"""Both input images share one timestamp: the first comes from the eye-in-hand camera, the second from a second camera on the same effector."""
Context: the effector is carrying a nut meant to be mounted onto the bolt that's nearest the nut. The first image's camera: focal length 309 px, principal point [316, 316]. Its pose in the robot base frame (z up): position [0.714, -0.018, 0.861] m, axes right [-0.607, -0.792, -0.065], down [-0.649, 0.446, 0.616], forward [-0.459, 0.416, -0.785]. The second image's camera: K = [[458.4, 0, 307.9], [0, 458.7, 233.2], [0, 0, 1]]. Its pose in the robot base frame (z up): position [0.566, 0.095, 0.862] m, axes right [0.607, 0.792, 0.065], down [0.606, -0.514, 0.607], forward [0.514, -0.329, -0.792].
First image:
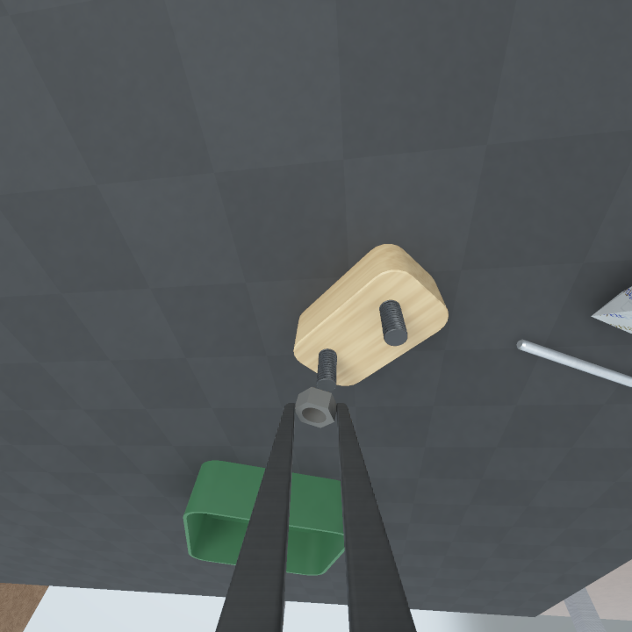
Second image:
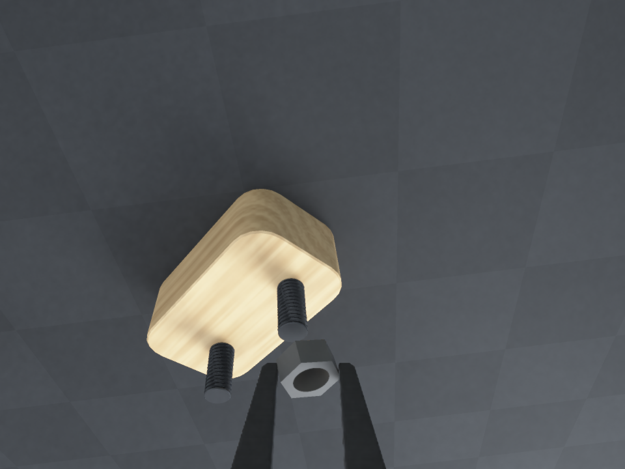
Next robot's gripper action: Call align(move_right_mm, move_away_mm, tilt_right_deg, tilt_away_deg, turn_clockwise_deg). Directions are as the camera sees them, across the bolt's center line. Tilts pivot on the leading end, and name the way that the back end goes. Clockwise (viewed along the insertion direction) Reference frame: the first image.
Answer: align(2.7, 0.7, 9, -1, 0)
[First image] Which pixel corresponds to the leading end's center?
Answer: [318, 399]
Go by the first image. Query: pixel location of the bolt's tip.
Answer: [326, 385]
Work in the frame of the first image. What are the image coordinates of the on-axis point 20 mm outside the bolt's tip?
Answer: [324, 433]
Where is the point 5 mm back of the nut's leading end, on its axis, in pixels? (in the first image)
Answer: [315, 411]
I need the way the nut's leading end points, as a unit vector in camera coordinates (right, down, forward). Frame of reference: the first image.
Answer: [0.22, -0.61, 0.76]
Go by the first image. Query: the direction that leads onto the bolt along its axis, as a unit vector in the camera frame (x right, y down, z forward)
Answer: [0.06, -0.62, 0.78]
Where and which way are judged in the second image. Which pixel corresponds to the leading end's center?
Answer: [305, 357]
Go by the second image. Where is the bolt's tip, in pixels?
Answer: [292, 332]
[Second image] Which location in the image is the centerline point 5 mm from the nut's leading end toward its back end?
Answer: [309, 373]
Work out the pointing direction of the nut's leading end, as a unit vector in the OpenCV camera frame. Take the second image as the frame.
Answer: [-0.22, -0.58, 0.78]
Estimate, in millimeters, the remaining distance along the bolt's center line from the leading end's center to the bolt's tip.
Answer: 7.2 mm
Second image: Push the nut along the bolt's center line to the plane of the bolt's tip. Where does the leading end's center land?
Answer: [303, 334]
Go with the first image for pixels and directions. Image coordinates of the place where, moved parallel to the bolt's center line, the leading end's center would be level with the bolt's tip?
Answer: [319, 384]
